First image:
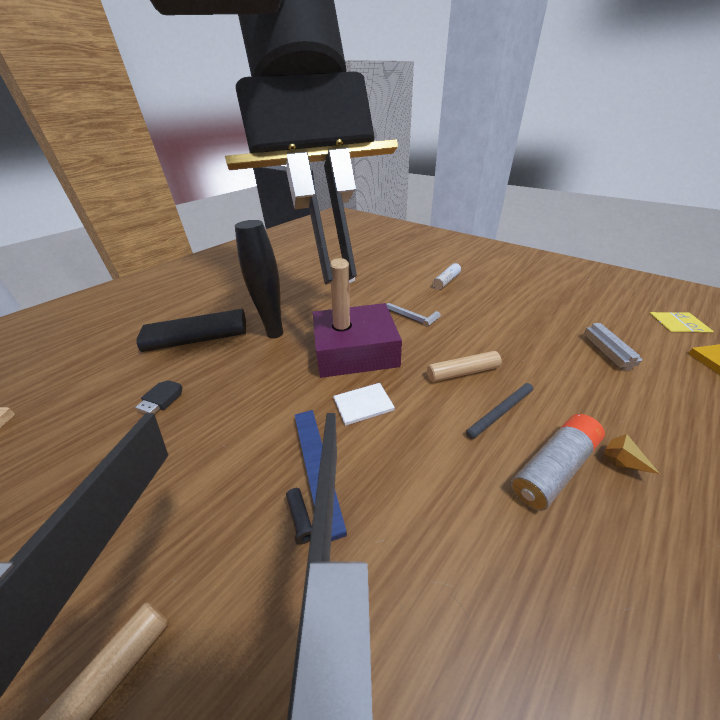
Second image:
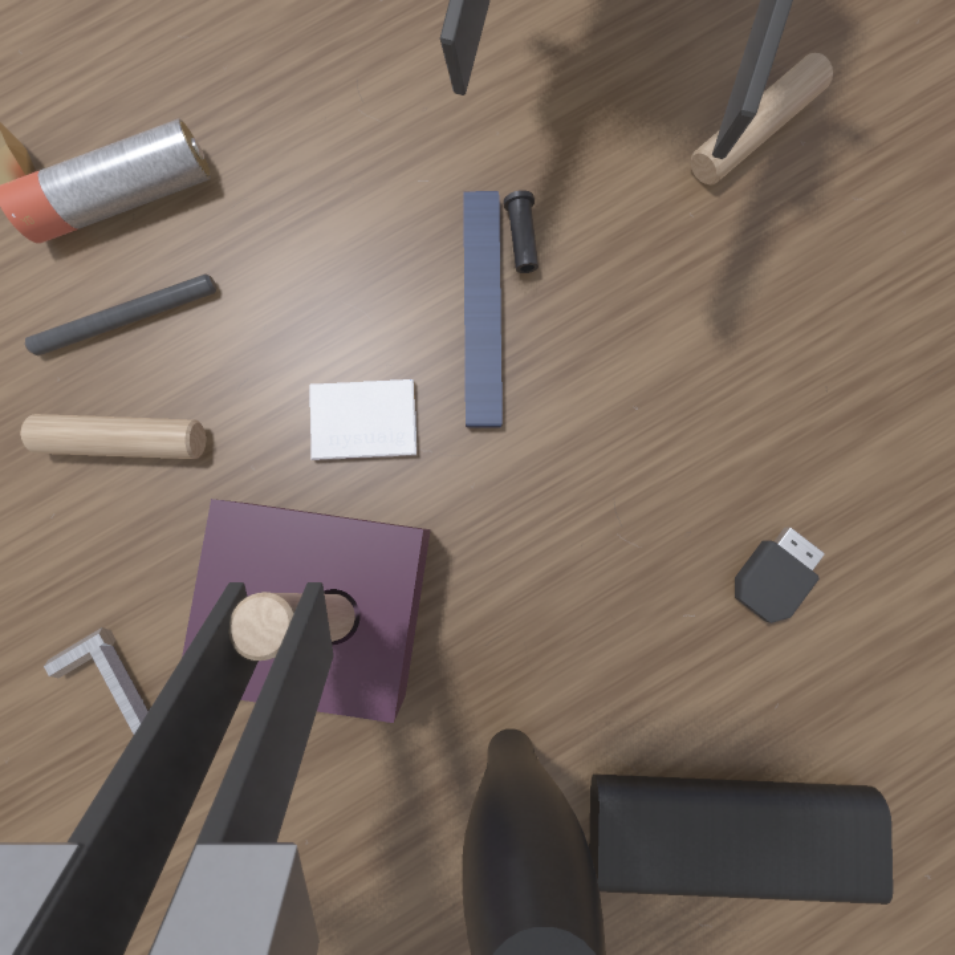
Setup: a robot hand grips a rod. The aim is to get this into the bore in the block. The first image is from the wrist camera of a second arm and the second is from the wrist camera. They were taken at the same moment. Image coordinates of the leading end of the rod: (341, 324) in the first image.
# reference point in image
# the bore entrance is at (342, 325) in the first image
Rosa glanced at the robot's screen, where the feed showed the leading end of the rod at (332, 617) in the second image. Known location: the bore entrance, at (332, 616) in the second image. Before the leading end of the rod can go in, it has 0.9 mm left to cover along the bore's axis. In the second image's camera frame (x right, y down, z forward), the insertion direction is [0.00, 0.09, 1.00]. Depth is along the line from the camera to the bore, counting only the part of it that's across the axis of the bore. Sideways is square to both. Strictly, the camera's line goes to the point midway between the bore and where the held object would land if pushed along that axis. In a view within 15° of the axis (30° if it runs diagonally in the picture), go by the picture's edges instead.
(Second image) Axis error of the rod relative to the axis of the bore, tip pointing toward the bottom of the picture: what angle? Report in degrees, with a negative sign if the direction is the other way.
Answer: 6
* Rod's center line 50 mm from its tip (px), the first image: (339, 274)
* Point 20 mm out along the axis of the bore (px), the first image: (340, 305)
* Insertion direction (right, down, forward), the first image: [0.05, 0.78, 0.62]
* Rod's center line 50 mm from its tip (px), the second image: (277, 624)
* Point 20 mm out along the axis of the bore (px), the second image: (314, 627)
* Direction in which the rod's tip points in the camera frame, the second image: [0.01, 0.20, 0.98]
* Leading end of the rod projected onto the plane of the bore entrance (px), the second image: (333, 616)
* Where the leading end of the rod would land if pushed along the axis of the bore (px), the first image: (341, 325)
